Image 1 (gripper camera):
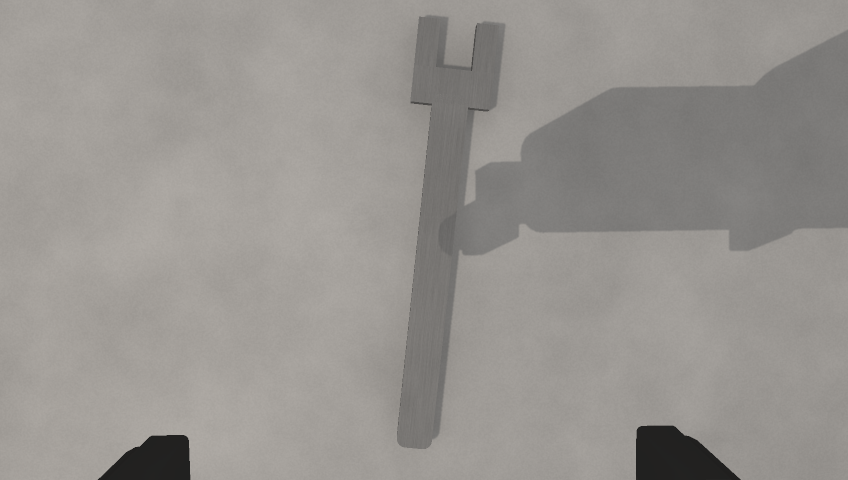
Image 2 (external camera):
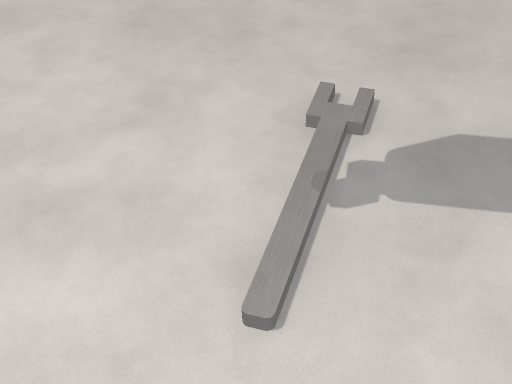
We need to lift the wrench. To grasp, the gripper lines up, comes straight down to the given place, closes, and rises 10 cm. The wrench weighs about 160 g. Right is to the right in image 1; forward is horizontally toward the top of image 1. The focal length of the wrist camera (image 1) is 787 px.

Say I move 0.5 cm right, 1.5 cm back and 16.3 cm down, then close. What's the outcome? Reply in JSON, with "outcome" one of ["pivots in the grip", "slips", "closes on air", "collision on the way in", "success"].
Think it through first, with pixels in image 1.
Open fingertips: (319, 357) and (530, 354)
Their height above the table: 0.3 cm
Way in: clear.
The fingers overlap it by 0.5 cm from their tips.
Width at the pads: 1.5 cm
Once gripped, the pads press on it head-on.
Weight: about 160 g
Center of mass: (437, 218), 5.4 cm horizontally from the middle of where it's gripped
The pads can hold that.
Answer: {"outcome": "success"}
